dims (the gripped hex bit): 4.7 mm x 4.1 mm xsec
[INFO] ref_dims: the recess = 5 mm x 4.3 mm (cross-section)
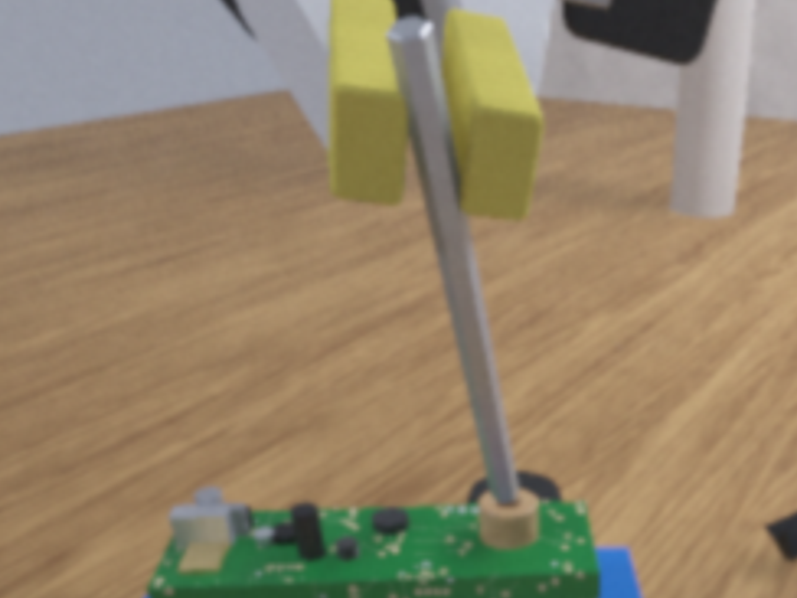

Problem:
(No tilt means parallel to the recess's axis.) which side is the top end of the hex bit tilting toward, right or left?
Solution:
left

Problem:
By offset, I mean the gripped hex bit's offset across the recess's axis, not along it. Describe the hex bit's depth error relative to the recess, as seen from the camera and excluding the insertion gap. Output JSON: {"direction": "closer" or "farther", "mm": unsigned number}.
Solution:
{"direction": "closer", "mm": 7.4}

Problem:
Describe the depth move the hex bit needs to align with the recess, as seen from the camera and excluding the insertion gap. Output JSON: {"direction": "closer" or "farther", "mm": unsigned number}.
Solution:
{"direction": "farther", "mm": 7.4}

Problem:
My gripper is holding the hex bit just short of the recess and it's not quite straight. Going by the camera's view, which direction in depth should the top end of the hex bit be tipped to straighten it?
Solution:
Away from the camera

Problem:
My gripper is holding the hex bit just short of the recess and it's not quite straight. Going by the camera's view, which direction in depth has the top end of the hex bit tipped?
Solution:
Toward the camera
